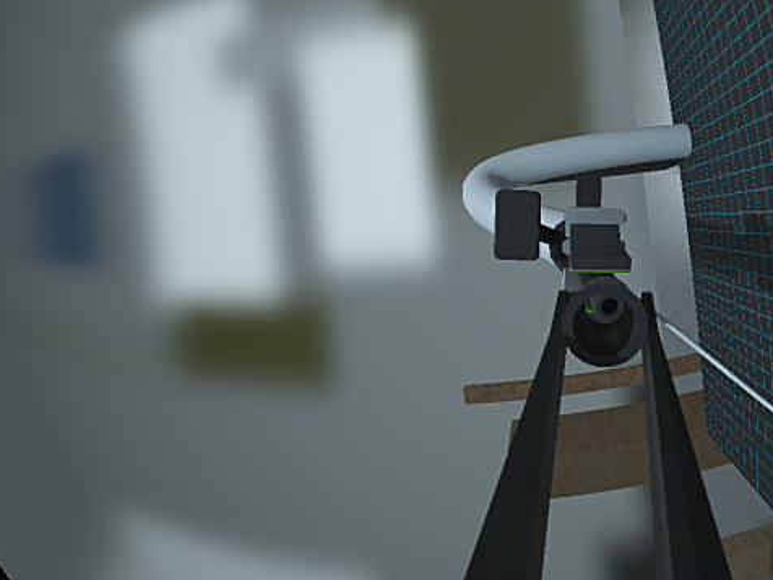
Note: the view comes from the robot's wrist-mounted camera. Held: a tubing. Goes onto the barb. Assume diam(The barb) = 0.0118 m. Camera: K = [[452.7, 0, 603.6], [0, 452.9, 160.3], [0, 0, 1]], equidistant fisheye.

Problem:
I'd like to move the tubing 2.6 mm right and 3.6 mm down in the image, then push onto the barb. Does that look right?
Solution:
No. Swing the tubing's back end 5 degrees right and 6 degrees down in the image, pivoting on its leading end. Then make that move, and push it straight on.
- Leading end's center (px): [605, 303]
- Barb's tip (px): [610, 306]
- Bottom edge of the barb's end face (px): [610, 320]
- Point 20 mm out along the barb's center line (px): [617, 320]
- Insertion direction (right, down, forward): [-0.08, 0.11, 0.99]
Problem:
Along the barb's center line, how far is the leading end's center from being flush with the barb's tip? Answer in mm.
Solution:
Unclear when looking along the axis: roughly 0 to 16 mm. A look from the side would settle it.
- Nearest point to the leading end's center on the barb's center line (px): [614, 314]
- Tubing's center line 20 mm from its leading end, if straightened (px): [612, 318]
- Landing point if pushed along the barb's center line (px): [602, 296]
